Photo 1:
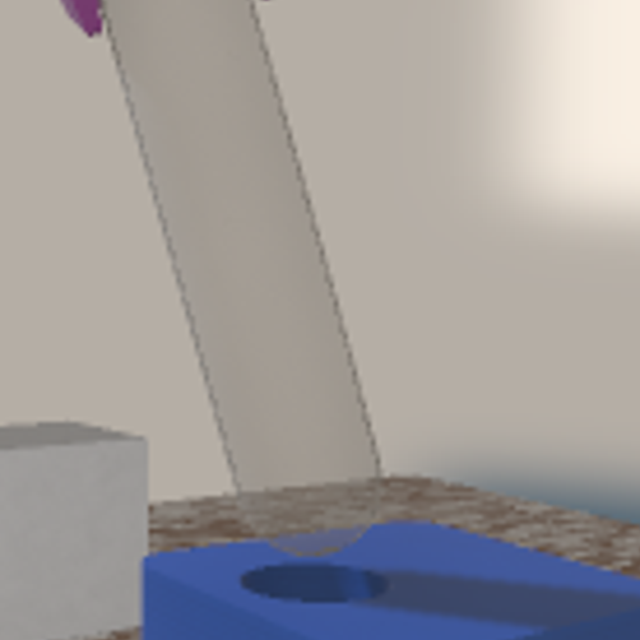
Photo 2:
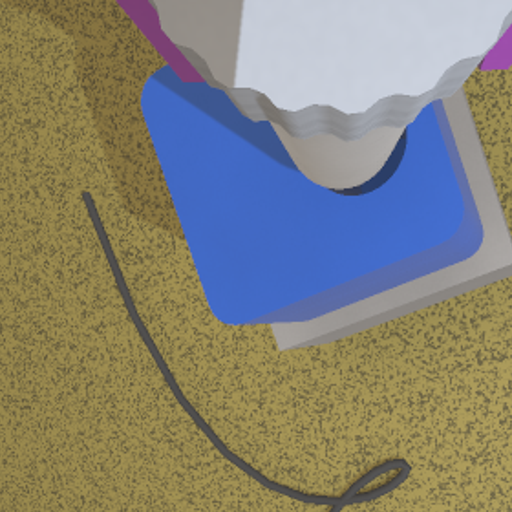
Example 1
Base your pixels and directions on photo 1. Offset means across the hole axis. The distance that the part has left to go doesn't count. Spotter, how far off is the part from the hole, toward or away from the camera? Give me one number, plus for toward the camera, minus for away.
-0.9 mm

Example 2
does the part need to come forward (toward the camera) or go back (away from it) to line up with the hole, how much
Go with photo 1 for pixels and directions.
forward, 0.9 mm

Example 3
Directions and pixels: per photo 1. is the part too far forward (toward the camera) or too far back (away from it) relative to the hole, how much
too far back, 0.9 mm

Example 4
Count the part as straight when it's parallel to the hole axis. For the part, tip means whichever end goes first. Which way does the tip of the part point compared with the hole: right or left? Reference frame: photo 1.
Right

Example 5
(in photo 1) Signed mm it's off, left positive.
-1.8 mm

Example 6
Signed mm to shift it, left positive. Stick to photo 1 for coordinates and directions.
1.8 mm
